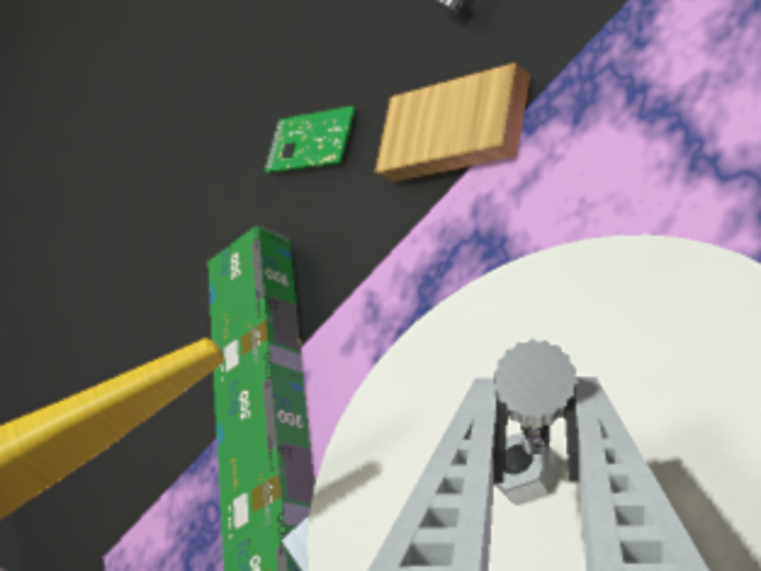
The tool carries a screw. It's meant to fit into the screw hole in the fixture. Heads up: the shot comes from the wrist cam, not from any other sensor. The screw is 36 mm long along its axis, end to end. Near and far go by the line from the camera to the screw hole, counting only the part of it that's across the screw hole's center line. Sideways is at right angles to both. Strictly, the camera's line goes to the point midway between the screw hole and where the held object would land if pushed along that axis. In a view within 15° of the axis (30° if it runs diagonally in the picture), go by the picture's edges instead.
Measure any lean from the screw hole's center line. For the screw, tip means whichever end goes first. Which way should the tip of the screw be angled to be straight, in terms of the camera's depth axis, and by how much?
Toward the camera, 23°

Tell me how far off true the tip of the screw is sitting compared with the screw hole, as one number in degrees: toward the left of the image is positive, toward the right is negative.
9°

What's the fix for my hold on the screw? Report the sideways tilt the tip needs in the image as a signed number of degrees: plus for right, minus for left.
9°

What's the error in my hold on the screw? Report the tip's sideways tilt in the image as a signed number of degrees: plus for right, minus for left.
-9°

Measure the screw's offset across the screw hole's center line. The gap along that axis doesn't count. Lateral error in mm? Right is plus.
5.2 mm

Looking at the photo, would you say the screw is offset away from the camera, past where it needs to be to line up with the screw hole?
No

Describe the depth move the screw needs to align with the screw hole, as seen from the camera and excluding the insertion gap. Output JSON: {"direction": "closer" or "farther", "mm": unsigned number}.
{"direction": "farther", "mm": 3.4}

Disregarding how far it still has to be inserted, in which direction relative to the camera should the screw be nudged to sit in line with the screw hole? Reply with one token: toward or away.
away
